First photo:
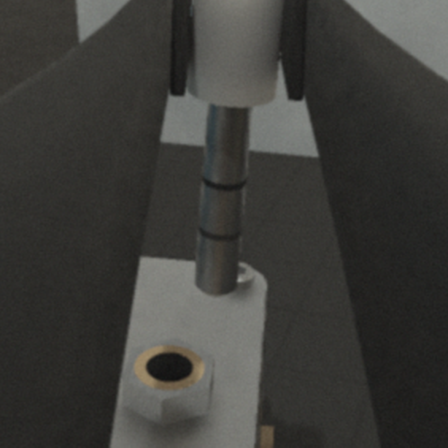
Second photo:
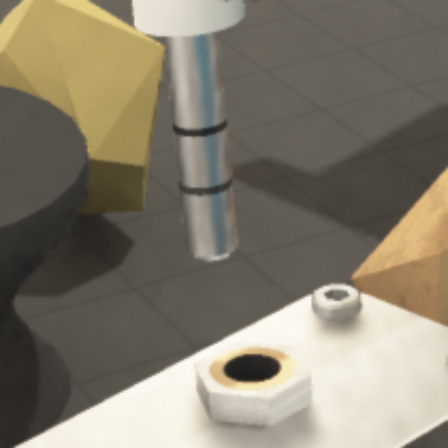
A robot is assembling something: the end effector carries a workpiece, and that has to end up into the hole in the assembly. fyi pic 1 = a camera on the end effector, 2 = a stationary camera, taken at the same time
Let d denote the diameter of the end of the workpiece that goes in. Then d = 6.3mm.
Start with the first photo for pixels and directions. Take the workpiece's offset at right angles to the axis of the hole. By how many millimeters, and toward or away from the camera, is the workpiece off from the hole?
1.4 mm toward the camera.

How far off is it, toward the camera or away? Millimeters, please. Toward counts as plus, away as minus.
+1.4 mm

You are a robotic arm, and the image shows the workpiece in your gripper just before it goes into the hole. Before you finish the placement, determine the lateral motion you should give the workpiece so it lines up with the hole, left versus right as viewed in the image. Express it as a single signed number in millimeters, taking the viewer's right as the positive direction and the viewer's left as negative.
-6.4 mm

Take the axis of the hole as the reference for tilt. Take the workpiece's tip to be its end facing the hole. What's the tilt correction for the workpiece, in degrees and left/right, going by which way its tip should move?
2.6° right

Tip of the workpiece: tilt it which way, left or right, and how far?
2.6° to the right
